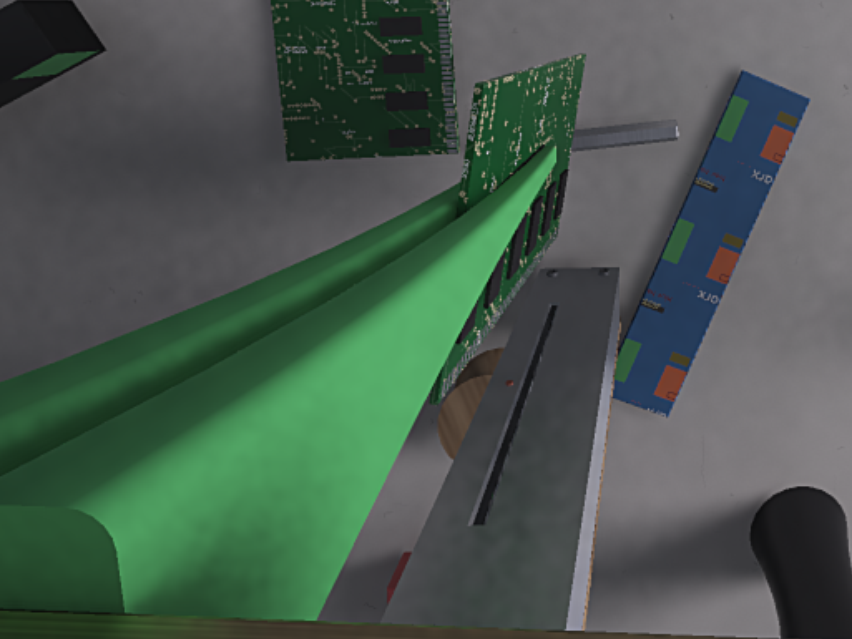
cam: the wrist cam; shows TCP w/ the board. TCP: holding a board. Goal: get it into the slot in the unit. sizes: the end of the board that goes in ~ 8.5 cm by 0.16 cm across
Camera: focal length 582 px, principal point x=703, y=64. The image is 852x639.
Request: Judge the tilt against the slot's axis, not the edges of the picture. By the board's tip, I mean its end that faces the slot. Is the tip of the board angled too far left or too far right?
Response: Too far left

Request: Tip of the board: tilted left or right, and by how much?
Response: Left by 8.7°

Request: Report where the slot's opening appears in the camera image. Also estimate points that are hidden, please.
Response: x=526, y=383

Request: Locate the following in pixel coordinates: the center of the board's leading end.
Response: x=510, y=297

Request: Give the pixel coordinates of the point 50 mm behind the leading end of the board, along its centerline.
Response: x=539, y=112

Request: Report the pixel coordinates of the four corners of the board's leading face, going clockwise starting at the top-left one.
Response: x=550, y=238, x=555, y=239, x=442, y=399, x=433, y=398

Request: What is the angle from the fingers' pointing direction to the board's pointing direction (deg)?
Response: 93.2°

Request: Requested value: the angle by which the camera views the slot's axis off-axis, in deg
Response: 57.0°

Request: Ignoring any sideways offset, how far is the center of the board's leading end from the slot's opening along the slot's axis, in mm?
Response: 24 mm

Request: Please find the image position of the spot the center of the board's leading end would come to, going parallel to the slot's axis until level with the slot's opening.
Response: x=511, y=385

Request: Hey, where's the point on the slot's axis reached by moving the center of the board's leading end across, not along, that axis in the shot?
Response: x=525, y=295

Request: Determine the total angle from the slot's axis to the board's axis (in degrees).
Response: 9.0°
